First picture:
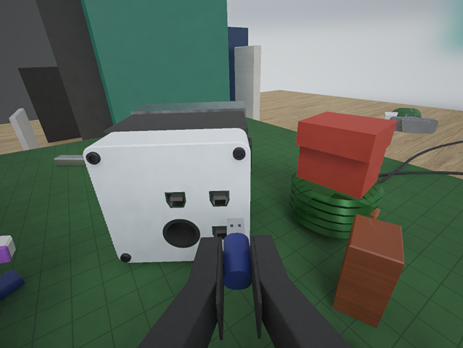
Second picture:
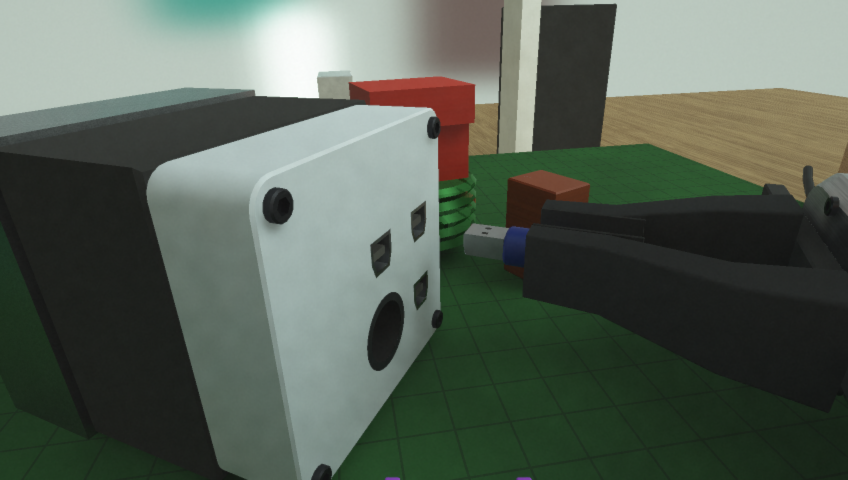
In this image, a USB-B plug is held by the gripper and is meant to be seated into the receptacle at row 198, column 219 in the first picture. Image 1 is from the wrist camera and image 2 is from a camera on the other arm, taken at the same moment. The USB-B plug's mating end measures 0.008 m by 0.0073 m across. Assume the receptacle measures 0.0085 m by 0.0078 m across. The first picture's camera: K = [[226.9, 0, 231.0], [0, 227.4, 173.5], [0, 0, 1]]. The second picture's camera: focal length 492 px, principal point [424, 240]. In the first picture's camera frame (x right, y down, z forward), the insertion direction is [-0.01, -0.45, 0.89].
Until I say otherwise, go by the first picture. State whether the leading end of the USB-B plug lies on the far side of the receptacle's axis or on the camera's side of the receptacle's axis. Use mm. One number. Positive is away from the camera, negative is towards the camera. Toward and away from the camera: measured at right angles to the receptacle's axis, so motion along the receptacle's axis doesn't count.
+6.5
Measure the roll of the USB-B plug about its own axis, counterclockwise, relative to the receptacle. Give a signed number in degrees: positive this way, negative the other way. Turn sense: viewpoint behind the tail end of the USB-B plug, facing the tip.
+1
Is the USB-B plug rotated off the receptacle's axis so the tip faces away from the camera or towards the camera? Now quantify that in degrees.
0 degrees
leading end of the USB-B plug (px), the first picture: [235, 223]
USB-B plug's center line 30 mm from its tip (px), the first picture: [237, 276]
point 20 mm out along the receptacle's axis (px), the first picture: [217, 223]
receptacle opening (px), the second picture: [418, 222]
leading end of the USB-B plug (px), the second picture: [467, 239]
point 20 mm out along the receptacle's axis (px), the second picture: [485, 231]
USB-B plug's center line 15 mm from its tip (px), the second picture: [517, 246]
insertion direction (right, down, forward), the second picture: [-0.92, -0.14, 0.37]
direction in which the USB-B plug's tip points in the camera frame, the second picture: [-0.92, -0.14, 0.37]
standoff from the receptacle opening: 12.2 mm
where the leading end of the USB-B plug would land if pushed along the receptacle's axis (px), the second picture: [429, 233]
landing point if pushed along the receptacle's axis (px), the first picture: [234, 209]
